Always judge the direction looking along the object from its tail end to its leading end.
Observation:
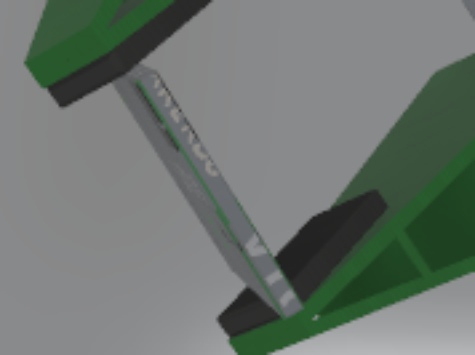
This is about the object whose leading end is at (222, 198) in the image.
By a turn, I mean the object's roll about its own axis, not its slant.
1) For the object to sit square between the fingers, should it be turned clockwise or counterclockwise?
Clockwise
